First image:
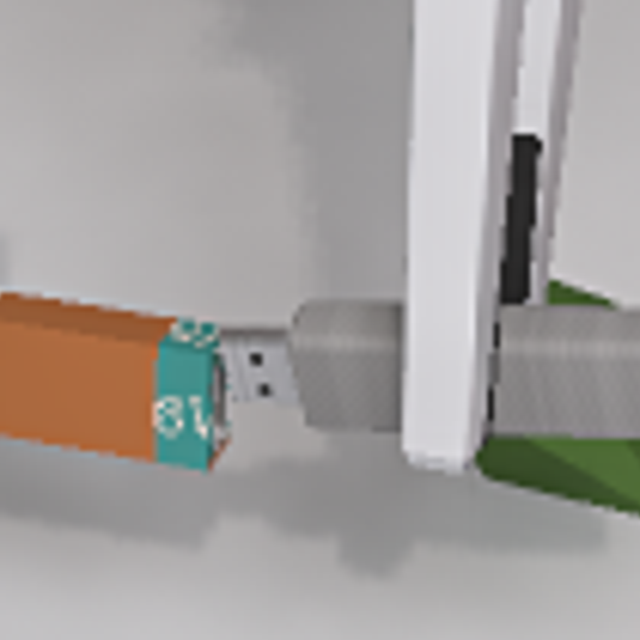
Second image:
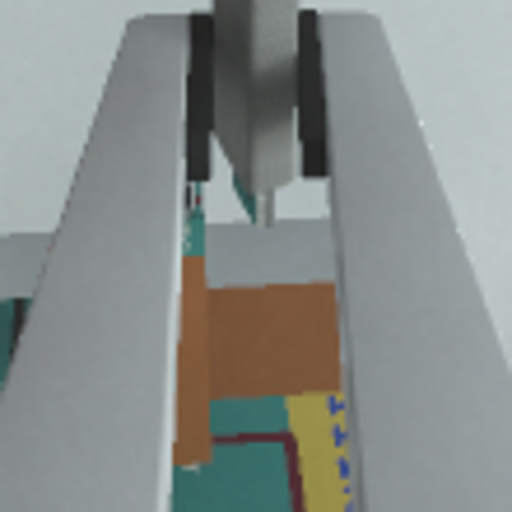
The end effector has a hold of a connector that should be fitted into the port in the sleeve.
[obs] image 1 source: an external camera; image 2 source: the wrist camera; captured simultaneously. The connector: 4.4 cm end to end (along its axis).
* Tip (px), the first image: [227, 364]
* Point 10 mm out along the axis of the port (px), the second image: [173, 117]
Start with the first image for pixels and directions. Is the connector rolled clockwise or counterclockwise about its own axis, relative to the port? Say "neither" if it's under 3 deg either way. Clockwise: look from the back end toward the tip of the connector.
Counterclockwise
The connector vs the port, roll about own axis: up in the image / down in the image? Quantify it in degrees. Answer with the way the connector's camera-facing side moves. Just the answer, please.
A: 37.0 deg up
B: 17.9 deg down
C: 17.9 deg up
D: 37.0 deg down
B
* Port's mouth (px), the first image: [219, 399]
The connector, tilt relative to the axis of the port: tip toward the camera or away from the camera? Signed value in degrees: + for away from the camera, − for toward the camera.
4.3
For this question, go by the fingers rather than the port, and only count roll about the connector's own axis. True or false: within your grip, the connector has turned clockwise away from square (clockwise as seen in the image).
False
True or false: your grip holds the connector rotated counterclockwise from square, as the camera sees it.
True
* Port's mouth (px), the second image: [176, 189]
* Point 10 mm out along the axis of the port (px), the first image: [326, 417]
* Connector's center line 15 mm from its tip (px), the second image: [254, 103]
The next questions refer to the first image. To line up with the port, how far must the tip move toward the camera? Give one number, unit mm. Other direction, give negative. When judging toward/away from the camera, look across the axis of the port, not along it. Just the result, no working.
-11.3
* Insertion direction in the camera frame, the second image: [0.02, 0.91, 0.42]
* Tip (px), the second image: [253, 204]
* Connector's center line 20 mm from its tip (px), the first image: [450, 369]
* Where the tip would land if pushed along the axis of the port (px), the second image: [253, 228]
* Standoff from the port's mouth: 3.3 mm
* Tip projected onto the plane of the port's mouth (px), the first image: [191, 358]
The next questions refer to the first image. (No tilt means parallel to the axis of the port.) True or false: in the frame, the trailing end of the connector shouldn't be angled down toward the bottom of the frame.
False
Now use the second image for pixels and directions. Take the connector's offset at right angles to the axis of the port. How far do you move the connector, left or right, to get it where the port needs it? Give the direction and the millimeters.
8.8 mm left
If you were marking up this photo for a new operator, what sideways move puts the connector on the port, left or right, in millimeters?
Left, 8.8 mm
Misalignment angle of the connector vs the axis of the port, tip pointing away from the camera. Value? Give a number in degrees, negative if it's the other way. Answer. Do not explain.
8.6
